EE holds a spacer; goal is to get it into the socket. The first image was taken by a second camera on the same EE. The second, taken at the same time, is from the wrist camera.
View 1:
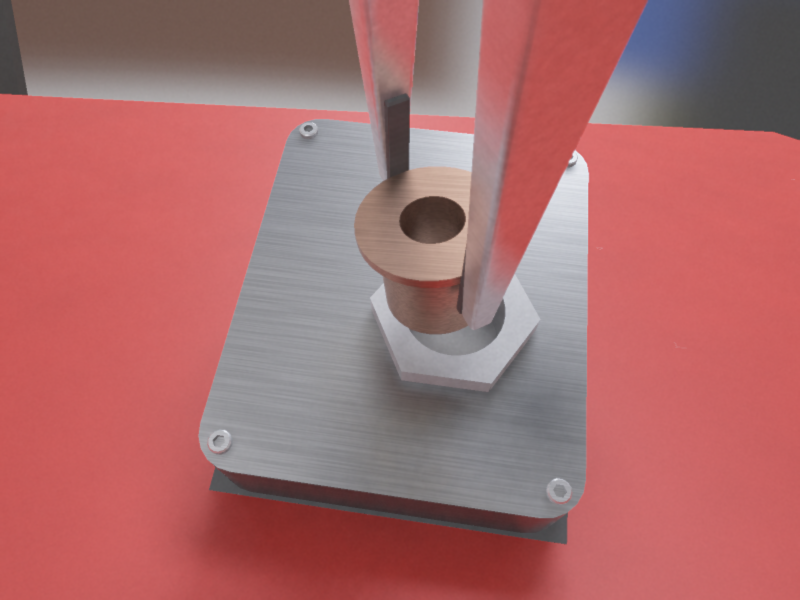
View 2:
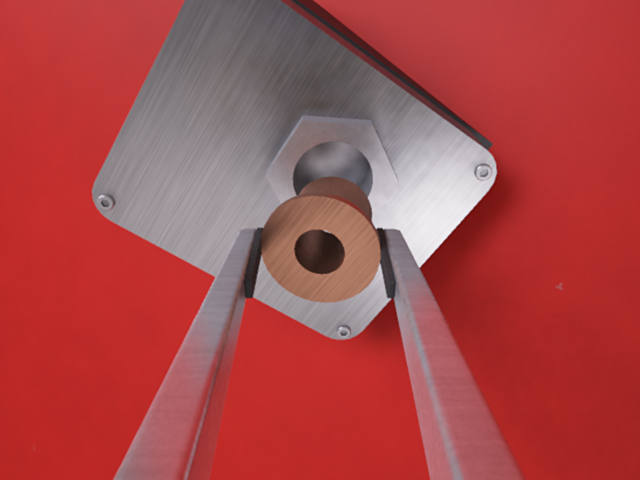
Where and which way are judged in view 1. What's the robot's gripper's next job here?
Tilt the spacer's rear end 6° right and 8° to the near side, pivoting on its leading end. Shift the spacer 4.2 mm right and 2.7 mm to the far side. Then guide it straight in.
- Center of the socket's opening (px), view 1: x=454, y=308
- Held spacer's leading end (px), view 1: x=436, y=292
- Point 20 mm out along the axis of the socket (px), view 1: x=461, y=261
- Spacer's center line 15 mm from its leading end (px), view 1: x=433, y=243
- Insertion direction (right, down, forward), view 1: [0.01, 0.47, 0.88]
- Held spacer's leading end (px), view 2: x=333, y=213
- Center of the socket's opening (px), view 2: x=332, y=180
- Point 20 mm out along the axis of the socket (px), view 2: x=334, y=210
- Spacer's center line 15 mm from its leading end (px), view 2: x=324, y=239
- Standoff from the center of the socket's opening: 11.2 mm
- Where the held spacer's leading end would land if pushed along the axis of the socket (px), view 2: x=332, y=196
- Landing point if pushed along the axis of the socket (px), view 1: x=434, y=316

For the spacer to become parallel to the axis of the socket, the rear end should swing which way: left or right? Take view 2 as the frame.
Right
